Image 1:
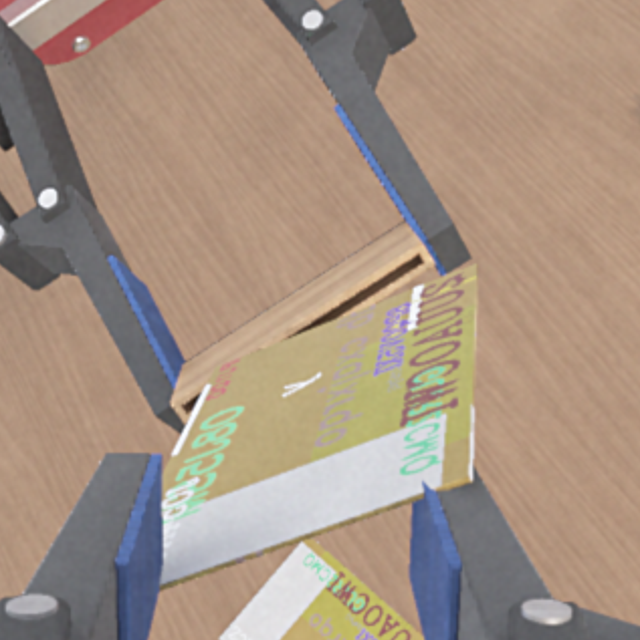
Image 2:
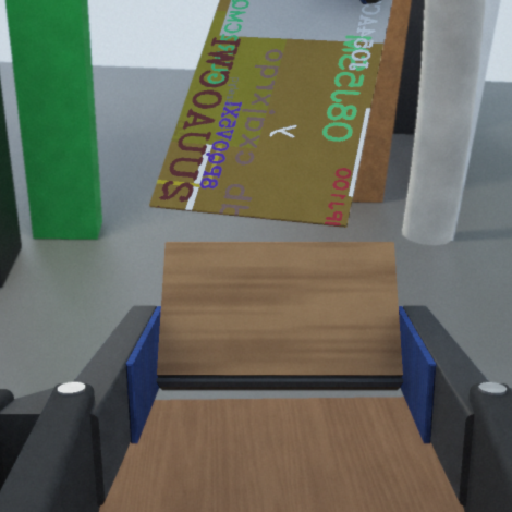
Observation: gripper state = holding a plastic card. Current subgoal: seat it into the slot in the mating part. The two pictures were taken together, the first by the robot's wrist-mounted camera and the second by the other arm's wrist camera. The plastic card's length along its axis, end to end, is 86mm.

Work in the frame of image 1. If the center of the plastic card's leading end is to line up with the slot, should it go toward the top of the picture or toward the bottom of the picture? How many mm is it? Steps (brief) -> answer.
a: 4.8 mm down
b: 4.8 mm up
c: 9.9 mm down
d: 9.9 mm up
Tip at [343, 318], slot at [301, 335]
Gap along the axis ≈ 8.6 mm
Pushed straight in, it lands at [341, 310]
Its miss has a component of 24.5 px toward the top of the picture
Scale that way ≈ 5.06 px/mm
Offset = 24.5 / 5.06 = 4.8 mm
Final answer: a
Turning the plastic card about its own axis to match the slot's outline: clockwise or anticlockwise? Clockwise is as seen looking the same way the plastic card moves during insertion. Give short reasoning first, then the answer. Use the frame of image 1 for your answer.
Across its tip, its midline runs from [222, 366] to [470, 268]
Matched to the slot, that would run from [232, 382] to [461, 250]
So it's rolled about 8° clockwise
Final answer: Anticlockwise
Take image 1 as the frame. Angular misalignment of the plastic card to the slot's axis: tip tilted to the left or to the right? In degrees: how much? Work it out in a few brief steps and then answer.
Tip at [343, 318]
50 mm back along its center line: [310, 430]
If it were straight, that would be at [357, 380]
The difference has a component of 46.1 px to the left
At about 6.55 px/mm, that's 46.1 / 6.55 = 7.0 mm
Its tail end leans asin(7.0 / 50) = 8° that way, so its tip points to the right
Final answer: Right, 8°
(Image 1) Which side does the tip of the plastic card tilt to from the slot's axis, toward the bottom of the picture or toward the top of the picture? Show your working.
Tip at [343, 318]
50 mm back along its center line: [310, 430]
If it were straight, that would be at [357, 380]
The difference has a component of 52.4 px toward the bottom of the picture
At about 6.33 px/mm, that's 52.4 / 6.33 = 8.3 mm
Its tail end leans asin(8.3 / 50) = 10° that way, so its tip points toward the top of the picture
Final answer: Up
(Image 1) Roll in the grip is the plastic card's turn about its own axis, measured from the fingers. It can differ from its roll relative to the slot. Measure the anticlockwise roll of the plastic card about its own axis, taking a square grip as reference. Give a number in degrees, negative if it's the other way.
26
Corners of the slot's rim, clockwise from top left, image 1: [182, 405], [417, 254], [423, 263], [188, 414]
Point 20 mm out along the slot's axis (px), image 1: [302, 357]
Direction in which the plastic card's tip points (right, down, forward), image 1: [0.11, -0.41, 0.90]
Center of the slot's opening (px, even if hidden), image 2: [279, 245]
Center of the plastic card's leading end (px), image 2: [244, 216]
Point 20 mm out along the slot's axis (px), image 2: [279, 179]
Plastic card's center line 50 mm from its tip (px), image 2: [283, 74]
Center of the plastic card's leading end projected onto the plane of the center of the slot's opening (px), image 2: [244, 246]
